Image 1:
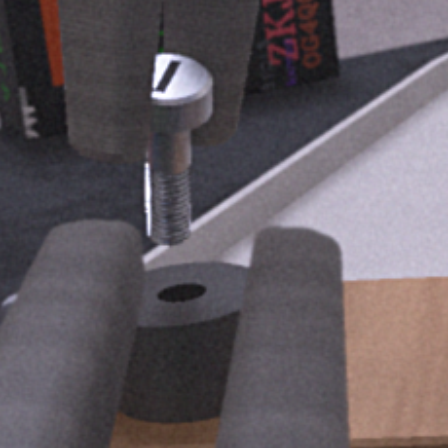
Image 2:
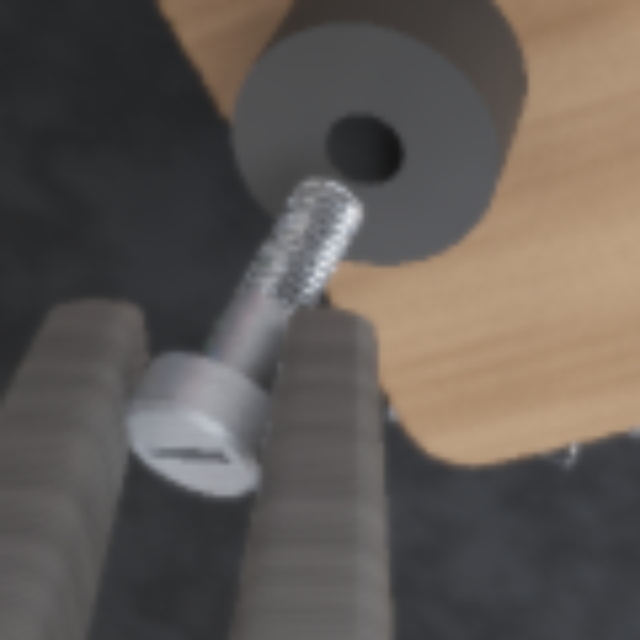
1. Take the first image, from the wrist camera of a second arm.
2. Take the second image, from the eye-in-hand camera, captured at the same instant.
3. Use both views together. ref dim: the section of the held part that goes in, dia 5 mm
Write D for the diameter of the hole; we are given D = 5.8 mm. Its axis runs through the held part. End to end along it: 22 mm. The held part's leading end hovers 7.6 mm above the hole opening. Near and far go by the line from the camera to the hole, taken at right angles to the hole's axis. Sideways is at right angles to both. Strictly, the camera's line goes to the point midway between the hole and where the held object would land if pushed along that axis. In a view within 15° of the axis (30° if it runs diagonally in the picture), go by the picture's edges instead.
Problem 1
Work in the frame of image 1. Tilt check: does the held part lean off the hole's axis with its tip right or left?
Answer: left

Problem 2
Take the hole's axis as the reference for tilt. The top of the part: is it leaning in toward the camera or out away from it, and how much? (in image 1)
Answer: In toward the camera, 20 degrees

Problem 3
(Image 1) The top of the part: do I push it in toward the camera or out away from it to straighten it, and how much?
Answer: Out away from the camera, 20 degrees

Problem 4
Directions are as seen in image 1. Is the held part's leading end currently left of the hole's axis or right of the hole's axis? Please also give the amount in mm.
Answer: left, 0.4 mm

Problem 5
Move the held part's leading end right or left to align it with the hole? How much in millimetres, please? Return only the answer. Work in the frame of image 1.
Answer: right, 0.4 mm
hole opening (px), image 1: [181, 292]
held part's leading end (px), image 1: [169, 233]
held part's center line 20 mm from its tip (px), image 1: [167, 89]
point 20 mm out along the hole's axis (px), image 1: [158, 129]
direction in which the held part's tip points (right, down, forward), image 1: [-0.10, 0.78, 0.62]
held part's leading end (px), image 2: [330, 202]
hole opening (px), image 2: [364, 150]
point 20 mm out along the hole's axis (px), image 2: [289, 305]
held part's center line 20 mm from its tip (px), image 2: [198, 433]
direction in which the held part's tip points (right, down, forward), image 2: [0.36, -0.75, 0.55]
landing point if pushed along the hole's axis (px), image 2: [357, 148]
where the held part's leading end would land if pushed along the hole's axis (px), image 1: [178, 294]

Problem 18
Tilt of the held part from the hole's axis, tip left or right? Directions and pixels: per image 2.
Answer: right

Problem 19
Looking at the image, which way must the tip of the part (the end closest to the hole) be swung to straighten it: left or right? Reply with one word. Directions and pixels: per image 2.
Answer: left
